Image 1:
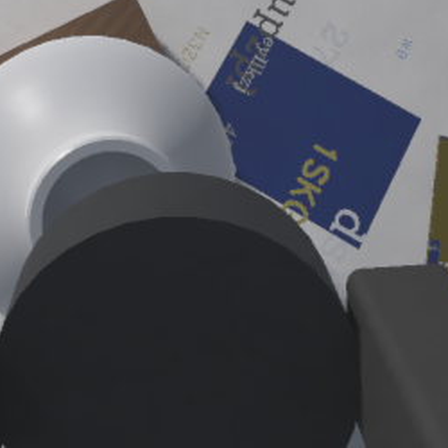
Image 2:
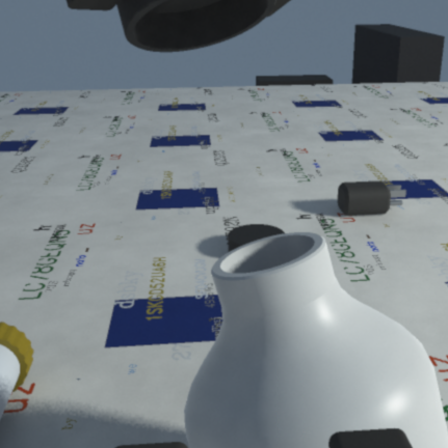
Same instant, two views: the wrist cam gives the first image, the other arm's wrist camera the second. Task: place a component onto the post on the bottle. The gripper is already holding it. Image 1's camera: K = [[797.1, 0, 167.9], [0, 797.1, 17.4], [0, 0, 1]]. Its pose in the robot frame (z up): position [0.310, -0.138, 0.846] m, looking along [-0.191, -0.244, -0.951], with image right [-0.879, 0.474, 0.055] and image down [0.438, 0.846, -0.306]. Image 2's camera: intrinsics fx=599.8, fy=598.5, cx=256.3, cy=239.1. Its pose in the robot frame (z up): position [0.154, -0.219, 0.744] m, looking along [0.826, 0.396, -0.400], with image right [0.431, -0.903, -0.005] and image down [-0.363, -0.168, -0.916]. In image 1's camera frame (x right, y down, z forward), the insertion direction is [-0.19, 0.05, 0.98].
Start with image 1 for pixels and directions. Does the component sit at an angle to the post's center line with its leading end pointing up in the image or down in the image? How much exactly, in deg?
up, 13°
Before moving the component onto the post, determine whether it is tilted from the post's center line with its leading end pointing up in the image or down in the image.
up
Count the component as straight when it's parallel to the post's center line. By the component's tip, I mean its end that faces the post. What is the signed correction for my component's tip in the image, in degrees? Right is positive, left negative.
-10°
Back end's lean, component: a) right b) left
b
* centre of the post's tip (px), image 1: (111, 220)
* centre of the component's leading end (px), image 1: (174, 324)
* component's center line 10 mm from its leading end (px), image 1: (176, 371)
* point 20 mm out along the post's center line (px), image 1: (123, 241)
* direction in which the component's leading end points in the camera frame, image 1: [-0.02, -0.18, 0.98]
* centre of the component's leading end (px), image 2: (201, 20)
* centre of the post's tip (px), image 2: (267, 253)
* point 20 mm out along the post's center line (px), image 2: (249, 191)
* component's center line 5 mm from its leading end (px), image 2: (197, 3)
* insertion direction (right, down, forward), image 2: [0.27, 0.93, 0.27]
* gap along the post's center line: 70.2 mm
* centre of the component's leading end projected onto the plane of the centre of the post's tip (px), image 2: (267, 253)
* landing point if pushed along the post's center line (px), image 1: (111, 218)
